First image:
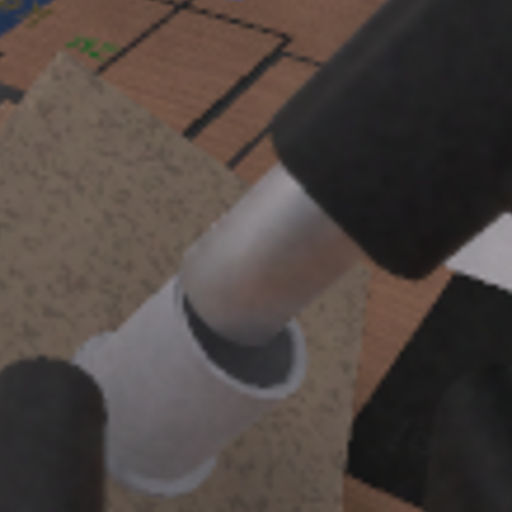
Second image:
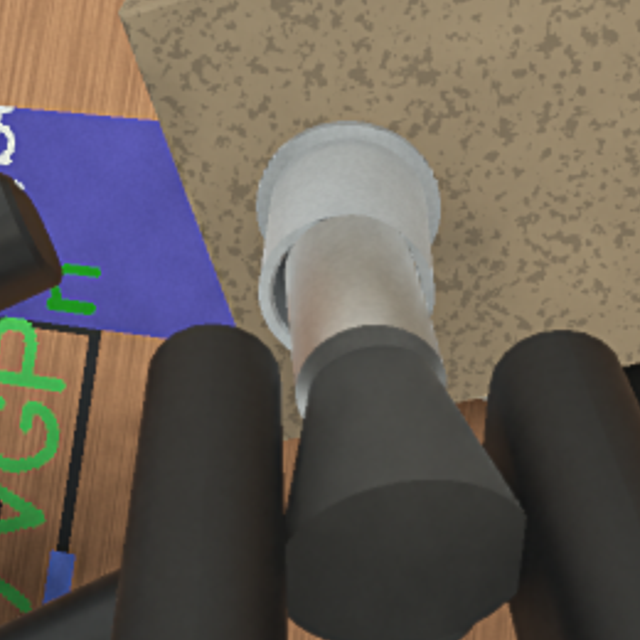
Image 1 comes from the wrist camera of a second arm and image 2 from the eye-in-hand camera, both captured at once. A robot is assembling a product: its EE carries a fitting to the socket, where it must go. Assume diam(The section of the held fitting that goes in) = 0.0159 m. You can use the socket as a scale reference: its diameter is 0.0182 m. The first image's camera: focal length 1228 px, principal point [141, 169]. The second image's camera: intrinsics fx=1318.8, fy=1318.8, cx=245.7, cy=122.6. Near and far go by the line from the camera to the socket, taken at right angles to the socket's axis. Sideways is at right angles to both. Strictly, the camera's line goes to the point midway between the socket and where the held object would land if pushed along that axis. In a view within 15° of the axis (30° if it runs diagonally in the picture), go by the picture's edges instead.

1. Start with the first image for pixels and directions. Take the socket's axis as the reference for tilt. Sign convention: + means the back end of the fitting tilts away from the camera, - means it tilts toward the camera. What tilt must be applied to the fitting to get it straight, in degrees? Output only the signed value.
-5.8

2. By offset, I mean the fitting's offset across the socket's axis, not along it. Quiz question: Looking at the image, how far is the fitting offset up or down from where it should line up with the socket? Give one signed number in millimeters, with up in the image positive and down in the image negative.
+4.1 mm

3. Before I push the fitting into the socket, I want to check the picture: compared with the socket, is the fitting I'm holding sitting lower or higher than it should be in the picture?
higher
